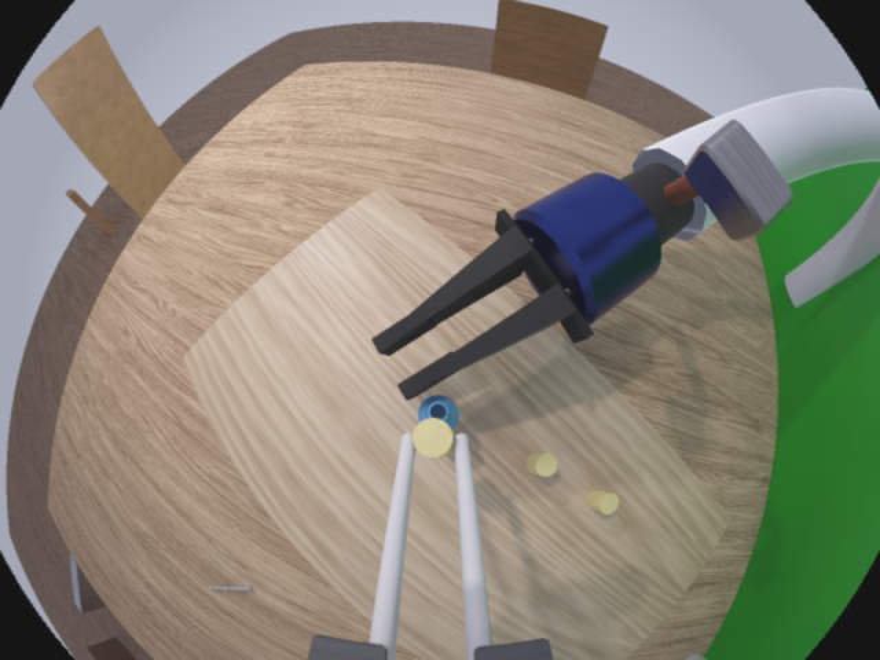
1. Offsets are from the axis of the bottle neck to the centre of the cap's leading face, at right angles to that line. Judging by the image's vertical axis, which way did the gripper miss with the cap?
Down
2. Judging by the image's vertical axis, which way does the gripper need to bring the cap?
Up
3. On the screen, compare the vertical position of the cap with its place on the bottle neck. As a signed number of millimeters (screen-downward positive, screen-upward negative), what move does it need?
-14.3 mm
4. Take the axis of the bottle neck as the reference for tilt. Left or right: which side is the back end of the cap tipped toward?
Left
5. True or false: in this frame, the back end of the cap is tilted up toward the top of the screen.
True
